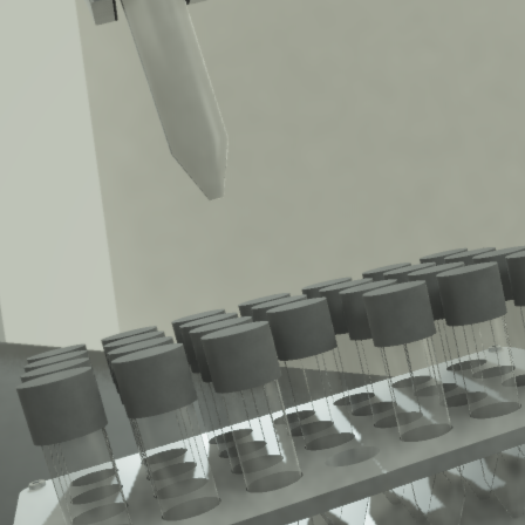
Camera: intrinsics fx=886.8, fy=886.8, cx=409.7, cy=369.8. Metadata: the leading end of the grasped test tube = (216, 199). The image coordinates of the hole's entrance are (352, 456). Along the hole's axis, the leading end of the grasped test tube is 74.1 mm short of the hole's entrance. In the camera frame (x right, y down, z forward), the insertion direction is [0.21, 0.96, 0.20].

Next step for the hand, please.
Tilt the grasped test tube's rear end 3 degrees to the right, pivoting on its leading end. Shift the grasped test tube 17.9 mm to the right and 2.9 mm further from the camera. Then push it straight in.
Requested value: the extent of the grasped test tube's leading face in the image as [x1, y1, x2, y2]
[209, 196, 223, 201]
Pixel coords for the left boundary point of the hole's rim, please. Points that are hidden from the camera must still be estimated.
(325, 463)
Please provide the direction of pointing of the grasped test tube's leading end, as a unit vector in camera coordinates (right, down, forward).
[0.27, 0.94, 0.20]
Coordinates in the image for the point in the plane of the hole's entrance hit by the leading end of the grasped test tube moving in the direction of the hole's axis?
(288, 476)
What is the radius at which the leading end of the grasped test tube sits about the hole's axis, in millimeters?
18.1 mm
